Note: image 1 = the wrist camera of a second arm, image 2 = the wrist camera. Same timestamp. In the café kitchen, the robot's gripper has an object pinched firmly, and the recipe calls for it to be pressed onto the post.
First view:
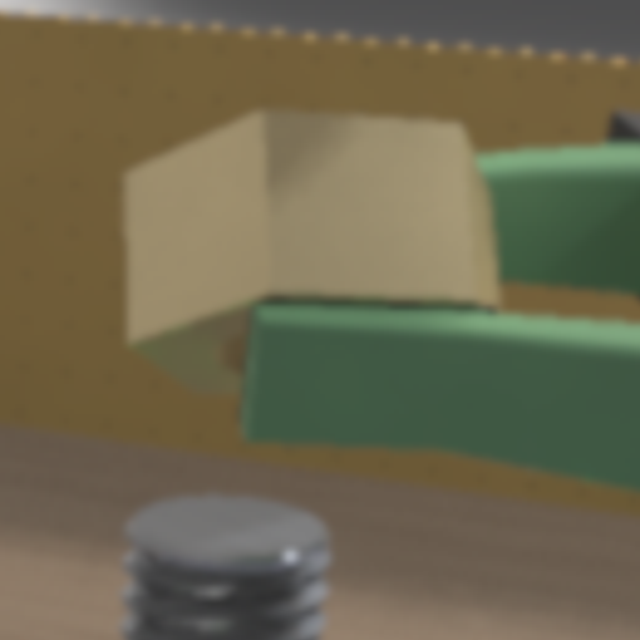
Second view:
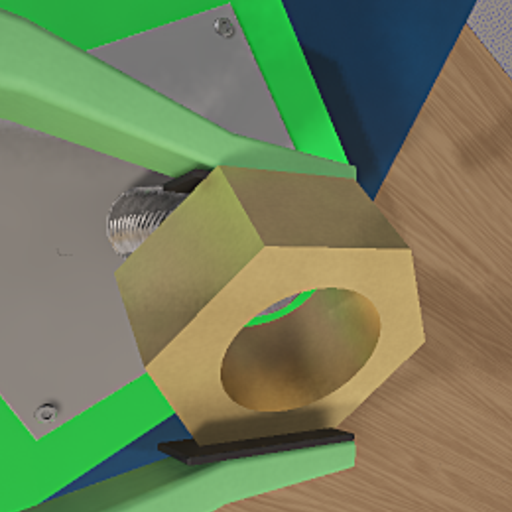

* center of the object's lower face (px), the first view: (323, 351)
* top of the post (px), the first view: (229, 524)
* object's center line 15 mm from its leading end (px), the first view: (316, 227)
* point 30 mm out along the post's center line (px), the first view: (246, 265)
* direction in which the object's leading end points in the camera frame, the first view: [0.06, 0.95, -0.31]
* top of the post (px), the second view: (262, 260)
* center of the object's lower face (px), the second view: (260, 270)
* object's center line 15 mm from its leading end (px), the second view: (292, 329)
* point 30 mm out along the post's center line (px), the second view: (338, 283)
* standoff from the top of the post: 20.5 mm
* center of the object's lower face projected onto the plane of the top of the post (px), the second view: (215, 255)
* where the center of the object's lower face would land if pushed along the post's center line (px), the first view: (310, 525)
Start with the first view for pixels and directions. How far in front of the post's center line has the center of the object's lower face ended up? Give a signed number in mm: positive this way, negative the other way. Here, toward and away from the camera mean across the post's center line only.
-1.6
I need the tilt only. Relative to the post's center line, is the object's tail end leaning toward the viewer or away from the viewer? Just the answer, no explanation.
away
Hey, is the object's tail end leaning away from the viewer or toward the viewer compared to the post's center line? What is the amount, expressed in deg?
28 degrees away
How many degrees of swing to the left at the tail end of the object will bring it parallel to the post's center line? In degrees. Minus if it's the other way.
-7
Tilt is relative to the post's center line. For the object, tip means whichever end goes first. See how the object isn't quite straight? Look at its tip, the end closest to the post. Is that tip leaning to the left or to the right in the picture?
Right
